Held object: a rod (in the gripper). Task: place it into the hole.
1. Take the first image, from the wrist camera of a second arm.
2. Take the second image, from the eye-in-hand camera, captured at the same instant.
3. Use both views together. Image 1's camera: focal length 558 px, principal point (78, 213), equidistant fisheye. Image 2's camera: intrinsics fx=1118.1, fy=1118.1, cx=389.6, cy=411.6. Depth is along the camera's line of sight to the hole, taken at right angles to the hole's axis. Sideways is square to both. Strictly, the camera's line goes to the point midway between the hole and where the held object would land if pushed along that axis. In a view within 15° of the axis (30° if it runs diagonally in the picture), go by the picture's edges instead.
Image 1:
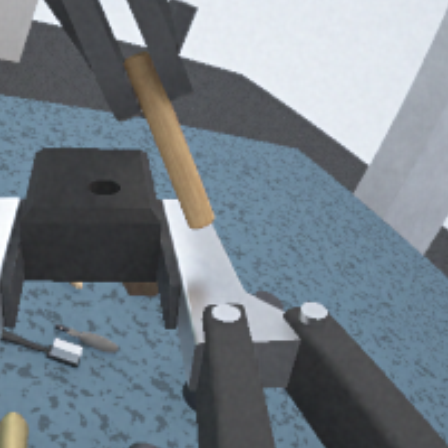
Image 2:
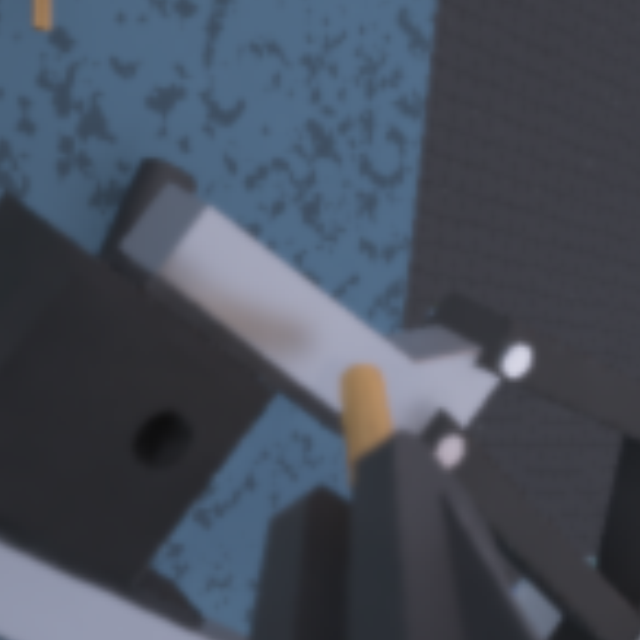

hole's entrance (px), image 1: (104, 187)
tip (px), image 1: (202, 225)
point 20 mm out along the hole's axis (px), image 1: (105, 97)
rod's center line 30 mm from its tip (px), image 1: (142, 73)
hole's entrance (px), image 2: (162, 440)
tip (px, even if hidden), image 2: (361, 380)
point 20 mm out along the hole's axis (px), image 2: (260, 532)
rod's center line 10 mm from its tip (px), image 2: (367, 424)
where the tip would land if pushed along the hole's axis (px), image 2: (355, 376)
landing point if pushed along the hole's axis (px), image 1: (202, 230)
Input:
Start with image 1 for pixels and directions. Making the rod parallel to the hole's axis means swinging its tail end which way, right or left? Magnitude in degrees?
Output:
right, 25°
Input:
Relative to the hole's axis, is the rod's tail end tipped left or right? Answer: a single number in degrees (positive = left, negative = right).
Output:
25
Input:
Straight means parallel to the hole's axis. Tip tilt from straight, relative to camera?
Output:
19° toward the camera.
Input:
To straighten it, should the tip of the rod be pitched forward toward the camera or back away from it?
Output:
The tip should be pitched back away from the camera.
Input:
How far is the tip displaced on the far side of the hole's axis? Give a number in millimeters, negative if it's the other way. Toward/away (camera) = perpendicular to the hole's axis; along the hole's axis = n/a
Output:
-14
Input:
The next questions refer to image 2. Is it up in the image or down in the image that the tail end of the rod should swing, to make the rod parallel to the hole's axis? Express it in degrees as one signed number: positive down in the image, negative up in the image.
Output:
-24
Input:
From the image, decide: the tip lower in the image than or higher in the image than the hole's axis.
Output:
higher
